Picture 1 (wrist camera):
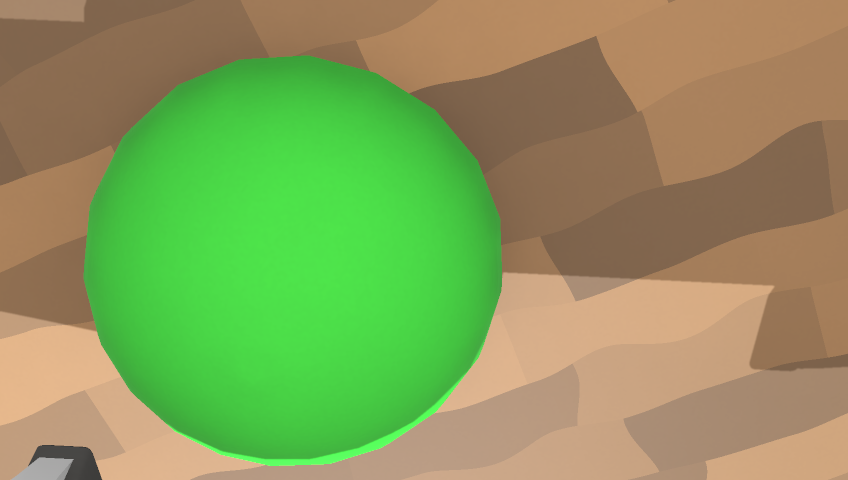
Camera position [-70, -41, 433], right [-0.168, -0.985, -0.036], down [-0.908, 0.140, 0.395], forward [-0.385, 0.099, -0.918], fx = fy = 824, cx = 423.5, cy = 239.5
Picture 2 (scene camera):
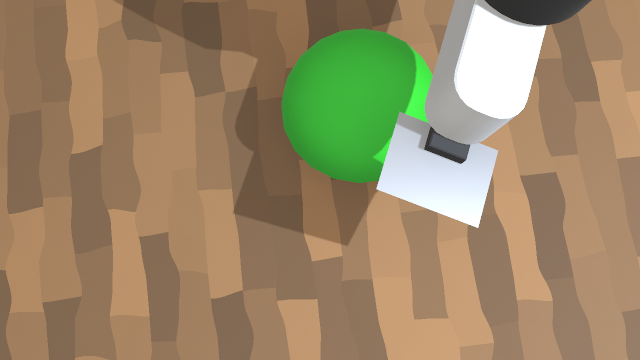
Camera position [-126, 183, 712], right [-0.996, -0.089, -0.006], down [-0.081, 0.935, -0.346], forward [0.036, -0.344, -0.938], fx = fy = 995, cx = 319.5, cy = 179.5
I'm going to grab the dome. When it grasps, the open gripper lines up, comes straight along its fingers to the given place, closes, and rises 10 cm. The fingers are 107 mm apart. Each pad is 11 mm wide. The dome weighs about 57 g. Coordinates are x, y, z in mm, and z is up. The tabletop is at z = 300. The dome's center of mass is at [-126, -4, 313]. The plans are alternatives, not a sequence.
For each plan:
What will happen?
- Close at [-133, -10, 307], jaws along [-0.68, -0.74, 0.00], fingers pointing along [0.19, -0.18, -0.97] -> It's held firmly, and lifts cleanly.
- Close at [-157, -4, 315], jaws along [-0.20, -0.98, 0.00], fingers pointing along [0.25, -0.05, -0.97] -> A finger catches its edge, and pushes it aside.
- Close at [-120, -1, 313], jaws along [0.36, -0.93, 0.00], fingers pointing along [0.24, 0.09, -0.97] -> It's held firmly, and lifts cleanly.
